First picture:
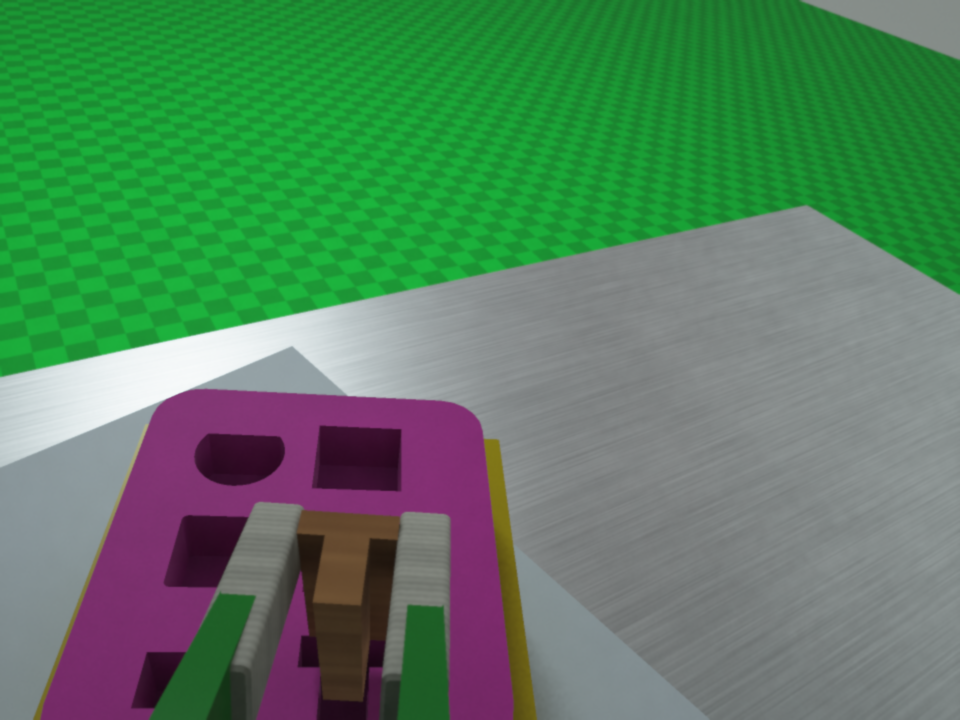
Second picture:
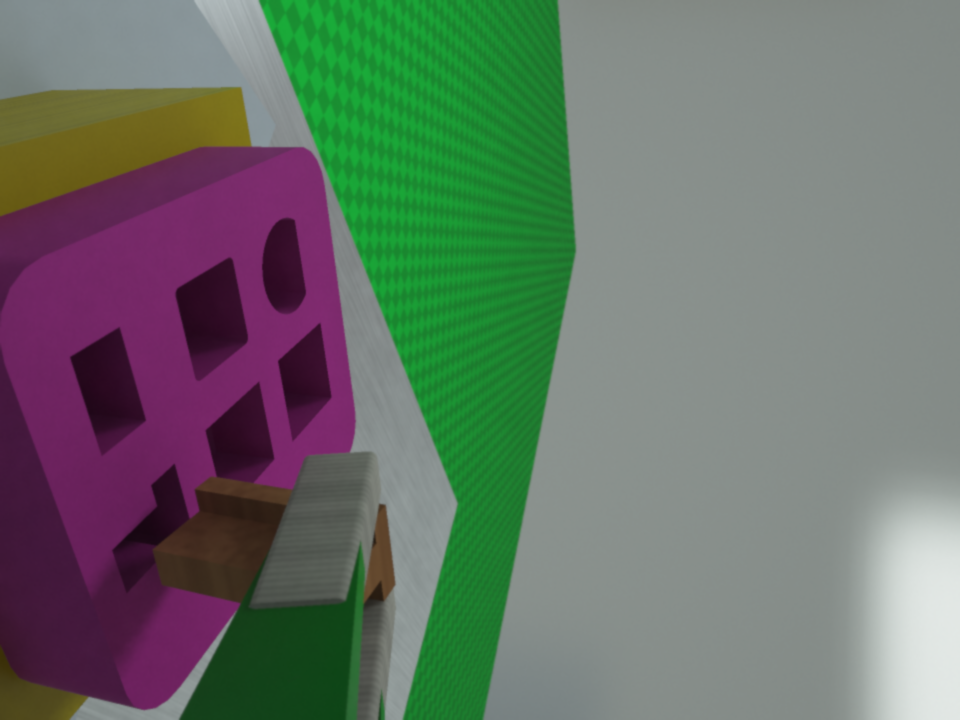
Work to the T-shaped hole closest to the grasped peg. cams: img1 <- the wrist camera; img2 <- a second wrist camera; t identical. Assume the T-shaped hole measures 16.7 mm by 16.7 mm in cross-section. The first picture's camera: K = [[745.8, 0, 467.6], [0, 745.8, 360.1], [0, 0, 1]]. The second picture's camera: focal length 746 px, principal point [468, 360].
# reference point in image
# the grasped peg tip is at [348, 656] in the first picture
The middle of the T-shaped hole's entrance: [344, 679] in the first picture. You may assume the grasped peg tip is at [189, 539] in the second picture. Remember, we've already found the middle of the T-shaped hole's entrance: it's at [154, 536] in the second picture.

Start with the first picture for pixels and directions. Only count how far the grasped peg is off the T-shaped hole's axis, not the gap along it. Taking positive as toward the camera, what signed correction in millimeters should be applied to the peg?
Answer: +1 mm

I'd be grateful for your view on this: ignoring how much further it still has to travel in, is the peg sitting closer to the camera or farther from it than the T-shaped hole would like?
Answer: farther

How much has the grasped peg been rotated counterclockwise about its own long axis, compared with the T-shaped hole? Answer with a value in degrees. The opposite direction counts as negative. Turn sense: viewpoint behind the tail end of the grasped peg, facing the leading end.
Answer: -4

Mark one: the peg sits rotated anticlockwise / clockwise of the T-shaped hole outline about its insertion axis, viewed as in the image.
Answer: clockwise

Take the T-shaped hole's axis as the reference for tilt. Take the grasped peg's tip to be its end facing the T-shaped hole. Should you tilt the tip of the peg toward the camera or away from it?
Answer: toward

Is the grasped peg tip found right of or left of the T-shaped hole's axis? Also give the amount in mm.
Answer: right, 1 mm

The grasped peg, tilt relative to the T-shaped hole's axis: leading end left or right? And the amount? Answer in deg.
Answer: right, 3°

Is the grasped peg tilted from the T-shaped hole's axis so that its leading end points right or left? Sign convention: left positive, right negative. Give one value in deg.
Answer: -3
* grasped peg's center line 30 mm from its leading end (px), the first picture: [344, 563]
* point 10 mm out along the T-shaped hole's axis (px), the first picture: [346, 649]
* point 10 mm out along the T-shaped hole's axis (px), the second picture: [209, 545]
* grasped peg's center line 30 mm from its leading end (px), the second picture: [356, 572]
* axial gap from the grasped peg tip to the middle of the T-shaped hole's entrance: 6 mm
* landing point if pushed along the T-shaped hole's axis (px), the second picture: [159, 534]
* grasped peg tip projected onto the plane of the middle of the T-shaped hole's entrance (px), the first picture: [347, 673]
